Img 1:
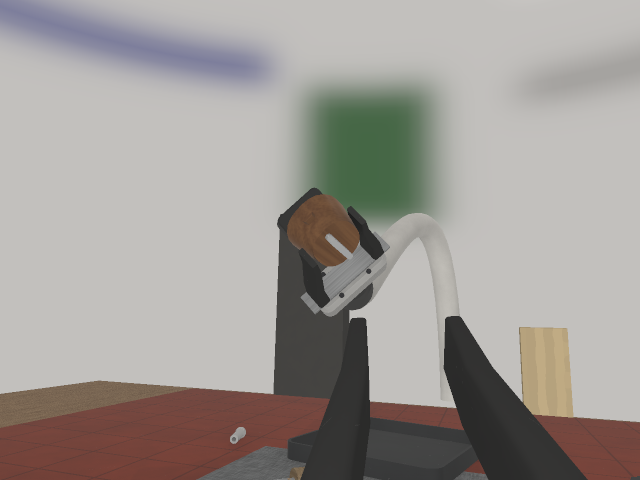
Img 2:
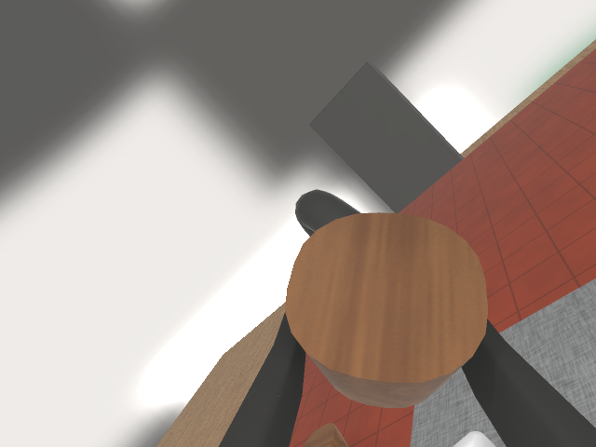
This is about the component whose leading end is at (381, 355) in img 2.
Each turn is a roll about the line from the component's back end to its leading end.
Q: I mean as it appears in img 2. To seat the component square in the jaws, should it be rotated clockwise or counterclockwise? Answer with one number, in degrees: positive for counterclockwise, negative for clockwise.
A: 10

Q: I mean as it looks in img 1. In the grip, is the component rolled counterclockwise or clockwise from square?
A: counterclockwise

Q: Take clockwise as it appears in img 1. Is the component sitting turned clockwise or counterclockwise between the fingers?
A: counterclockwise

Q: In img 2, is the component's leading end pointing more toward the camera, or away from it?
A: away
